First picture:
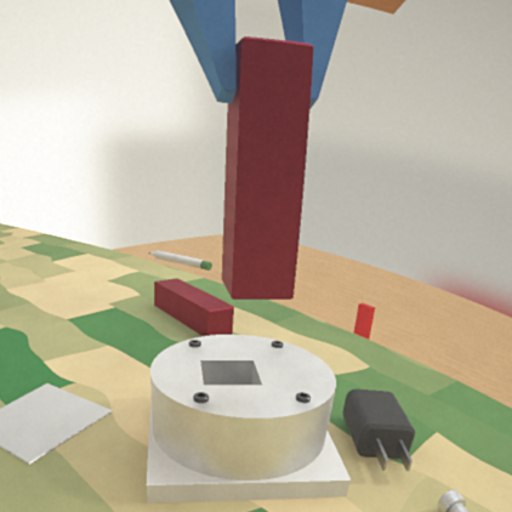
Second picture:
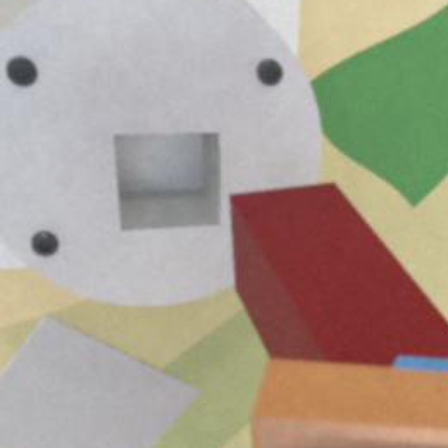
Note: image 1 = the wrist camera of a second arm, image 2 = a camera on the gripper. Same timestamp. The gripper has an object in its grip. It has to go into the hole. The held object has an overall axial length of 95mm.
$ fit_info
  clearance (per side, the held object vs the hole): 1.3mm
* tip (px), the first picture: (255, 290)
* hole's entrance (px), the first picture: (230, 372)
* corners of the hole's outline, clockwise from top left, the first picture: (200, 360), (253, 360), (262, 385), (203, 385)
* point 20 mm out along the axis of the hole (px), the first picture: (232, 331)
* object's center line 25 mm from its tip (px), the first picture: (259, 228)
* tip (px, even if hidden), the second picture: (282, 234)
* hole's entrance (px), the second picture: (169, 182)
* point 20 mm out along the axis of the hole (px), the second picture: (183, 215)
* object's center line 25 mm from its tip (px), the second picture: (318, 290)
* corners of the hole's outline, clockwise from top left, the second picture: (113, 134), (220, 132), (220, 224), (120, 231)
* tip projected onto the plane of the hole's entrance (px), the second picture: (238, 158)
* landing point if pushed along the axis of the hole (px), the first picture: (247, 390)
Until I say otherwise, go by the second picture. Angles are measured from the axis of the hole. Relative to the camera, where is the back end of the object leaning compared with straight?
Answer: Away from the camera
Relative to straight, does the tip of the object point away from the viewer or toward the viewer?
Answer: toward
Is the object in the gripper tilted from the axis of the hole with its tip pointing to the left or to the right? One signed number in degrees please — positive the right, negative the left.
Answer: -1
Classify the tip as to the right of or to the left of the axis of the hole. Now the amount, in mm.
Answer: 18 mm right
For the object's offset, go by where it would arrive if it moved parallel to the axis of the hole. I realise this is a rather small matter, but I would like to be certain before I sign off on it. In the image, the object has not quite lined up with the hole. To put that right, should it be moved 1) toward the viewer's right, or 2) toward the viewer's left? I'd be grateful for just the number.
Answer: 2
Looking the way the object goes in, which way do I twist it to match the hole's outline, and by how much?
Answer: Clockwise, 3°
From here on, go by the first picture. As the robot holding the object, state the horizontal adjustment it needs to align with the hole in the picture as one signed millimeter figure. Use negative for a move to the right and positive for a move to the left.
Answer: +8 mm
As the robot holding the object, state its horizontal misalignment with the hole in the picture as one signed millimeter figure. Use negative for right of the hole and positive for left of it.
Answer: -8 mm
